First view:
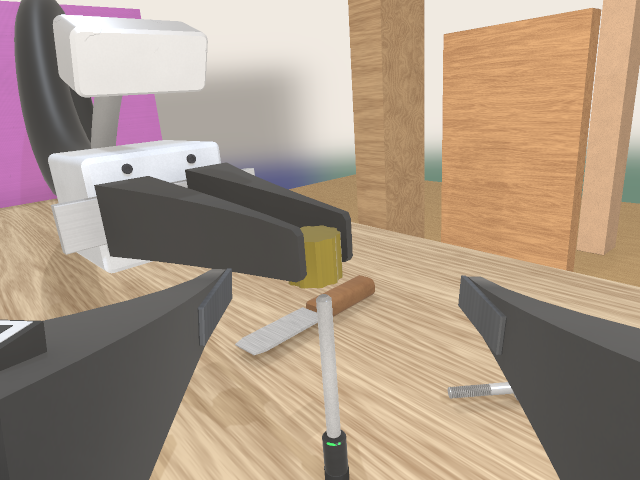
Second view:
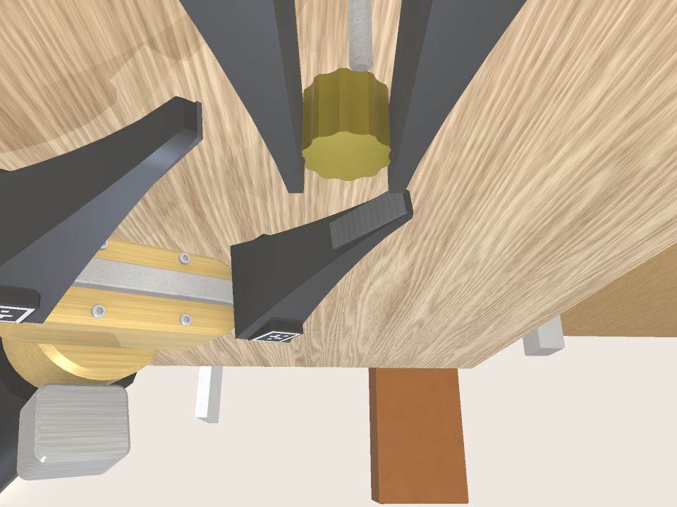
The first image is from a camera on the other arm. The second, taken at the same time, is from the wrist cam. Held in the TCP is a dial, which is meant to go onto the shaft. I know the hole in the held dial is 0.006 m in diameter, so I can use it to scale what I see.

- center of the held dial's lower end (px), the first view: (314, 277)
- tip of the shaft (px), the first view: (323, 295)
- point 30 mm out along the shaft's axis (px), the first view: (317, 216)
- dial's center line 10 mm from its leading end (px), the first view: (312, 250)
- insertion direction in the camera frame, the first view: [0.07, 0.95, 0.30]
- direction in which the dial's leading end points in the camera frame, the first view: [0.07, 0.95, 0.30]
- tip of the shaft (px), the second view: (361, 68)
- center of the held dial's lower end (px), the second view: (346, 98)
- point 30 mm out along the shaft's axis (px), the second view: (363, 179)
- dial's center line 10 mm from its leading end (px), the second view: (346, 134)
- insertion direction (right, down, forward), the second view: [0.00, -0.93, 0.38]
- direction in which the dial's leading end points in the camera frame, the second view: [0.00, -0.93, 0.38]
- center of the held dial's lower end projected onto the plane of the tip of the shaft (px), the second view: (345, 68)
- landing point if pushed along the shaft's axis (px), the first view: (316, 299)

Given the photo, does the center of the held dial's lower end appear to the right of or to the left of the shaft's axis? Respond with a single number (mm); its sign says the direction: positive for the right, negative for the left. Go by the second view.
-3.6

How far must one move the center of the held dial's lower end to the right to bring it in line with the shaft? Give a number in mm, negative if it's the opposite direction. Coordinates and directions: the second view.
+3.6
